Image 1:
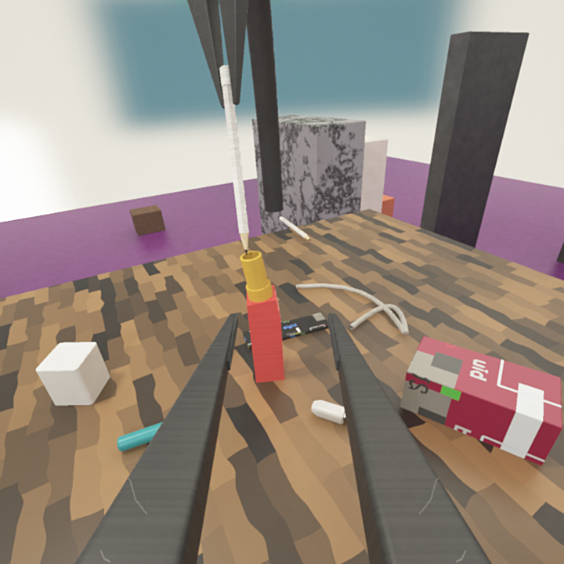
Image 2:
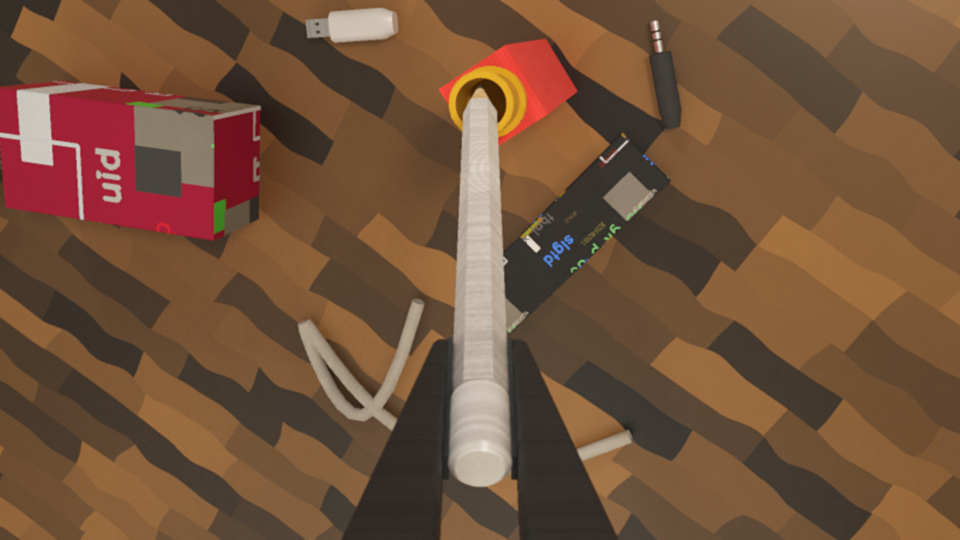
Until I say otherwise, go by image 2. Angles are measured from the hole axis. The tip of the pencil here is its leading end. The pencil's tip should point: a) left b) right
b
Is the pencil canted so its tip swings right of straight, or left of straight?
Left
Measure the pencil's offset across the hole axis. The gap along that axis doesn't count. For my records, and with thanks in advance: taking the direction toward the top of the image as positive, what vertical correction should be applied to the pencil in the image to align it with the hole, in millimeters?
-5.0 mm
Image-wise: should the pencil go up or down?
Down
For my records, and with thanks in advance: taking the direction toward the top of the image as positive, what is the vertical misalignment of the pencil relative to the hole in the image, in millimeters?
+5.0 mm
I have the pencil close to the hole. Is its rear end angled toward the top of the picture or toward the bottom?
Bottom
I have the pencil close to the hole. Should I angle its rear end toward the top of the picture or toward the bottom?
Top
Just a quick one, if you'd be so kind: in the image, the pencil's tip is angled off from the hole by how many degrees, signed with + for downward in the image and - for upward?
-21°
